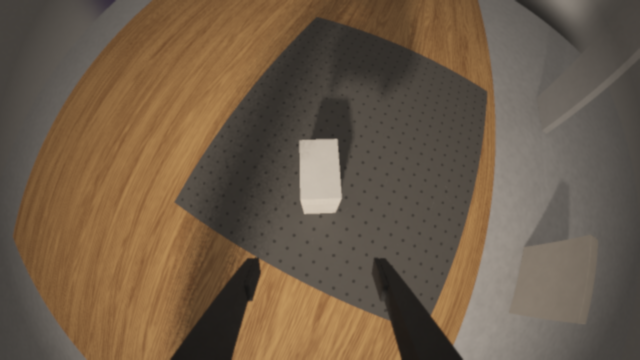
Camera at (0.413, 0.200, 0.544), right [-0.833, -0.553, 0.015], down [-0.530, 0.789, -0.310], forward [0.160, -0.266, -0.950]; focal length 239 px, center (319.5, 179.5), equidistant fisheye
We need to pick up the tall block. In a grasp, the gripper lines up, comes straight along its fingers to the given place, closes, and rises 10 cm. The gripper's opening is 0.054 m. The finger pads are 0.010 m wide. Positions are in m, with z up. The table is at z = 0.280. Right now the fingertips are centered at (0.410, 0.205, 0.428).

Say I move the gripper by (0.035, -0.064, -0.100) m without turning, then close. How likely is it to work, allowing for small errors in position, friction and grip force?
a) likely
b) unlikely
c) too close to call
a

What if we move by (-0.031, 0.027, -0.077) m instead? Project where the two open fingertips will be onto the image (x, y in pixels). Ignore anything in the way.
(296, 310) and (364, 308)

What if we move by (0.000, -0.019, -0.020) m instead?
(287, 236) and (381, 236)

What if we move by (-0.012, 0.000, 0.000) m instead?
(280, 279) and (392, 277)

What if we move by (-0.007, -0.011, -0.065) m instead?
(295, 255) and (367, 254)
